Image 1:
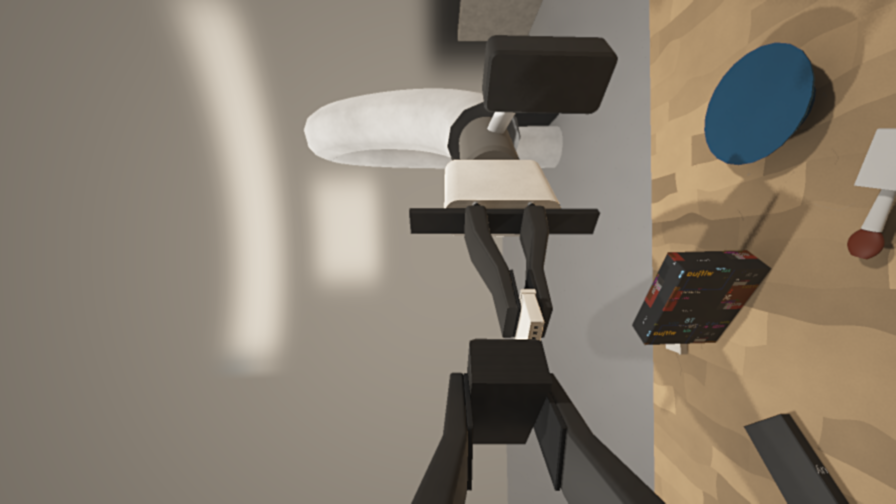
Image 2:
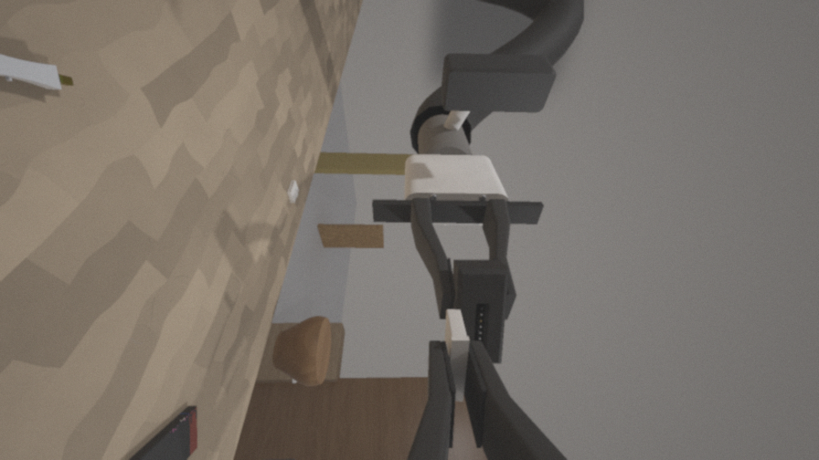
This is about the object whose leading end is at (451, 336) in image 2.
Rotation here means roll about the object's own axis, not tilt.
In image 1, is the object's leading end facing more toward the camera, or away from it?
toward
